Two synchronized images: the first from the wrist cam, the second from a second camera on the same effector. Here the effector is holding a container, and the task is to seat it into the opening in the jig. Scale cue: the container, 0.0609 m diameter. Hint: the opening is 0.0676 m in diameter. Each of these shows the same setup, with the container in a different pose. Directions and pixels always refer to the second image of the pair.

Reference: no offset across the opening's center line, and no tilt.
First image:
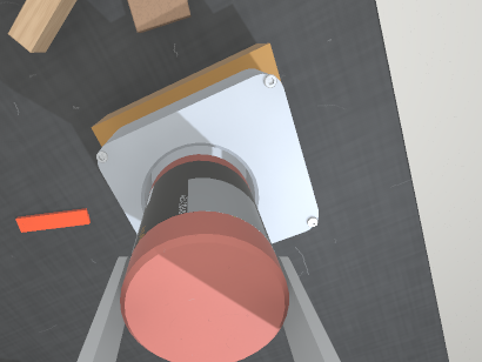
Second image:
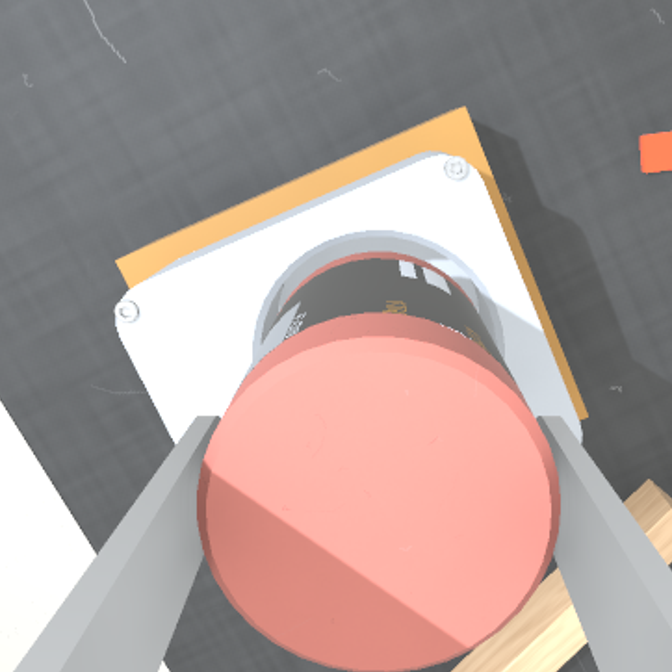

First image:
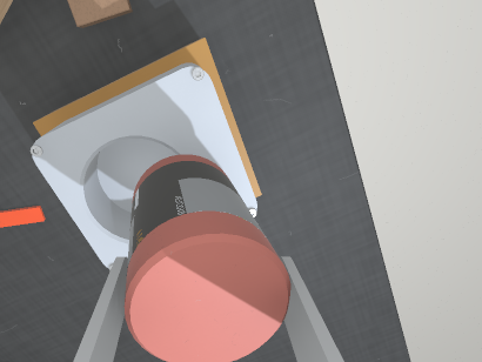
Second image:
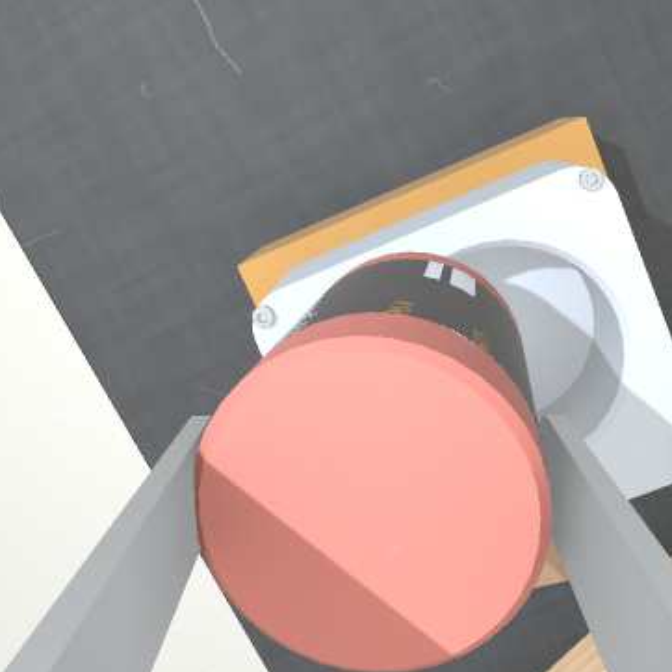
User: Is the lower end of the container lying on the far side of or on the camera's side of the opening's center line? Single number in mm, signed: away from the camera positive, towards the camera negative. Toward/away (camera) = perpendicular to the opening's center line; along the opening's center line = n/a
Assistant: -8.7
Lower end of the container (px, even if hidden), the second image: (413, 358)
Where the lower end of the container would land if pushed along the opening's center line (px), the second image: (413, 351)
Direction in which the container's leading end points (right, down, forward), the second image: [0.12, -0.21, 0.97]
